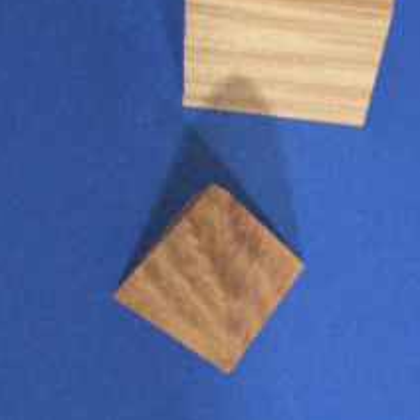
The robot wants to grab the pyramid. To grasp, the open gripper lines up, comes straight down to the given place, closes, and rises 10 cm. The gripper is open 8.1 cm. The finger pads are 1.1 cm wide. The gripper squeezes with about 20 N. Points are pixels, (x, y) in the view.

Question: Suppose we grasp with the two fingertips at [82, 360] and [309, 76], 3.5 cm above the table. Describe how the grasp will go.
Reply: It's held firmly, and lifts cleanly.
